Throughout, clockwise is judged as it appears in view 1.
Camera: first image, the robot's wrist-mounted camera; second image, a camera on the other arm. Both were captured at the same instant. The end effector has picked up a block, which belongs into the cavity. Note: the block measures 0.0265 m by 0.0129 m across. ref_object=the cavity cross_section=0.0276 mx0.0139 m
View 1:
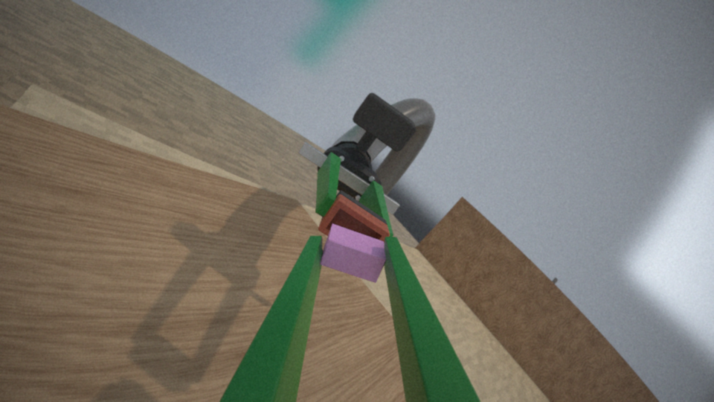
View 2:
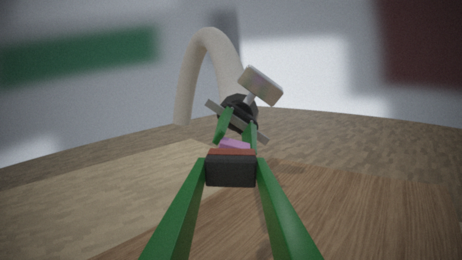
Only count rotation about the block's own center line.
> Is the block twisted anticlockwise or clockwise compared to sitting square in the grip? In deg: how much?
clockwise, 19°
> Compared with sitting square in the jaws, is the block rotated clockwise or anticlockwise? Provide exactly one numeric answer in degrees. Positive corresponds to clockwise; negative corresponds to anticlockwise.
19
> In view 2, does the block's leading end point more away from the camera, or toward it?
toward
